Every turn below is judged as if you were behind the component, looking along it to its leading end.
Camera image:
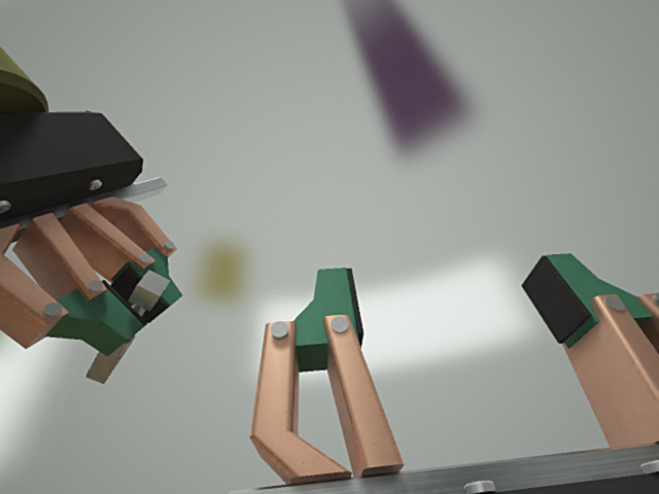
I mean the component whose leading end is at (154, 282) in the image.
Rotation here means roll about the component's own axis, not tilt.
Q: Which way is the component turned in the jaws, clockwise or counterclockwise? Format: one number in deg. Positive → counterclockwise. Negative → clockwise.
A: -15.7
